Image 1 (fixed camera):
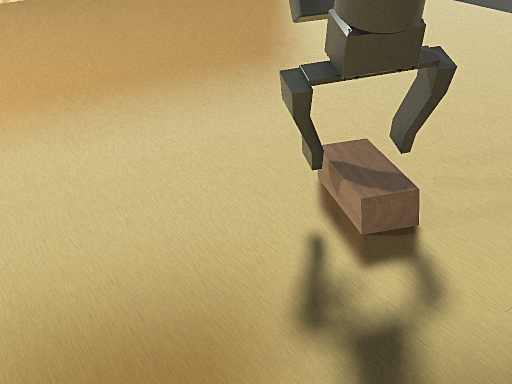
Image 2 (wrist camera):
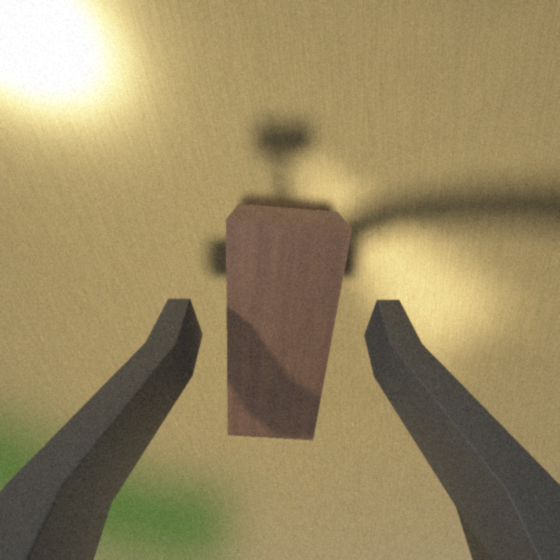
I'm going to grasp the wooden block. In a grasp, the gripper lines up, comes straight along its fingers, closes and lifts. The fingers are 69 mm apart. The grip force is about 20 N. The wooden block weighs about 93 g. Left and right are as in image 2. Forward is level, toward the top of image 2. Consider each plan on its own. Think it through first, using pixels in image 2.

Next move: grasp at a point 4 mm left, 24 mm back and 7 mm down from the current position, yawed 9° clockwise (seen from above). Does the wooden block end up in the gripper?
Open fingertips: (197, 345) and (347, 364)
Their height above the table: 27 mm
Way in: clear.
The fingers overlap it by 7 mm from their tips.
Width at the pads: 46 mm
Once gripped, the pads press on it about 5° from head-on.
Weight: about 93 g
Center of mass: (278, 331)
The pads can hold that.
Answer: Yes.

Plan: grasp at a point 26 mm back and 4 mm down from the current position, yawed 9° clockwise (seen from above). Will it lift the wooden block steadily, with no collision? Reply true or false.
Open fingertips: (206, 352) and (357, 371)
Their height above the table: 30 mm
Way in: clear.
The fingers overlap it by 4 mm from their tips.
Width at the pads: 45 mm
Once gripped, the pads press on it about 10° from head-on.
Weight: about 93 g
Center of mass: (278, 331)
The pads can hold that.
Answer: true
